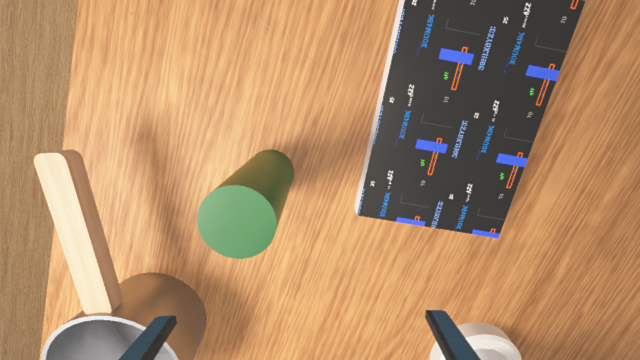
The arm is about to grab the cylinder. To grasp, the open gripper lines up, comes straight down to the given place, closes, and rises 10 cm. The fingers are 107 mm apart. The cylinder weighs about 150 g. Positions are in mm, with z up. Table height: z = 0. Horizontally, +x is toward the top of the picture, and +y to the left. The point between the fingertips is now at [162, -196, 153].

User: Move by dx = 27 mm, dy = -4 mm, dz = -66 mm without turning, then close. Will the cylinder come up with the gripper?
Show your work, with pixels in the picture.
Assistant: Open fingertips: [228, 205] and [398, 202]
Their height above the table: 87 mm
Way in: a finger hits the cylinder at [209, 226].
Answer: No
